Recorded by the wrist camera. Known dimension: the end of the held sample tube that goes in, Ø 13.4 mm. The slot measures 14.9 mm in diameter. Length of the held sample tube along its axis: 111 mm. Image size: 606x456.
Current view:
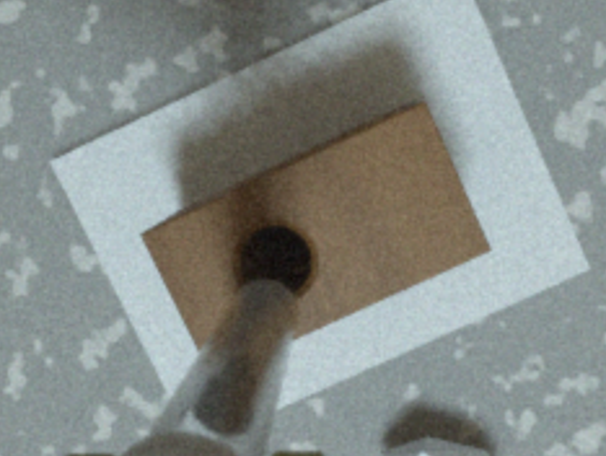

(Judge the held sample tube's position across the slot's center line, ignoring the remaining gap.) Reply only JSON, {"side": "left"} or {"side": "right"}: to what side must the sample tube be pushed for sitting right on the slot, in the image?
{"side": "right"}

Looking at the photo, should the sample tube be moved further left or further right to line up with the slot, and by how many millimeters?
Further right, 1.8 mm

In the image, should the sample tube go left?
No

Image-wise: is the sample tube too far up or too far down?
Too far down

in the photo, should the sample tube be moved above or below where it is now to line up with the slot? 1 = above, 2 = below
1
